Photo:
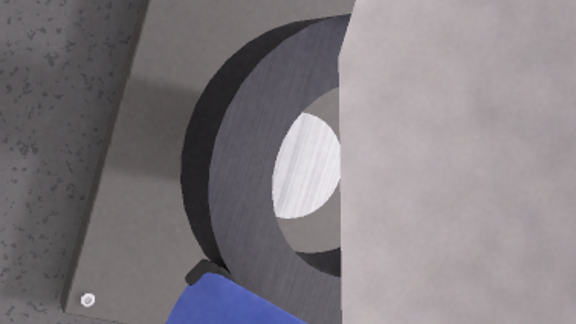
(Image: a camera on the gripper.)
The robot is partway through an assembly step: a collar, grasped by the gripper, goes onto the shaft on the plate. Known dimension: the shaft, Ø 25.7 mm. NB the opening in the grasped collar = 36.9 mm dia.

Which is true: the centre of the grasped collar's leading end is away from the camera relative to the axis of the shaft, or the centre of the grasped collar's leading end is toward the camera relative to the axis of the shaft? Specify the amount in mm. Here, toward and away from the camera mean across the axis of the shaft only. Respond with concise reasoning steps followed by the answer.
Leading end at (319, 167), shaft at (293, 166)
Gap along the axis ≈ 20.5 mm
Pushed straight on, it lands at (281, 153)
Its miss has a component of 16.0 px toward the camera
Scale that way ≈ 3.81 px/mm
Offset = 16.0 / 3.81 = 4.2 mm
Answer: toward, 4.2 mm
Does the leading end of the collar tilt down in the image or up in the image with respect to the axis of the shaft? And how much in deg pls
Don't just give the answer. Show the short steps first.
Leading end at (319, 167)
10 mm back along its center line: (342, 174)
If it were straight, that would be at (342, 175)
The difference has a component of 1.1 px up in the image
At about 5.13 px/mm, that's 1.1 / 5.13 = 0.2 mm
Its rear end leans asin(0.2 / 10) = 1° that way, so its leading end points down in the image
Answer: down, 1°
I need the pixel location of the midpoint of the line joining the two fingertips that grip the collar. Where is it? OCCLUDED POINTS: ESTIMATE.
(336, 178)
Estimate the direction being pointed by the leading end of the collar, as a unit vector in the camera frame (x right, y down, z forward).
[-0.29, -0.19, 0.94]
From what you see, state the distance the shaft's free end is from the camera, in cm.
16.9 cm
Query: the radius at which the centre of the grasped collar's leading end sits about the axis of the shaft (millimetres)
4.5 mm
